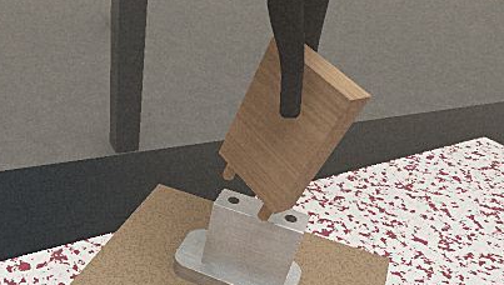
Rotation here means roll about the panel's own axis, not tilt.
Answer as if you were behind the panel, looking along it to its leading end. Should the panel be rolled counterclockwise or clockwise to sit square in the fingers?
counterclockwise
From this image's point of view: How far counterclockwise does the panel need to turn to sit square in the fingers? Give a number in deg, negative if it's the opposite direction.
31.2
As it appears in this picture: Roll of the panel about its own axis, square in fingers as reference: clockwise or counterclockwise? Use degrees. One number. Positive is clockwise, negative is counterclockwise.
31.2
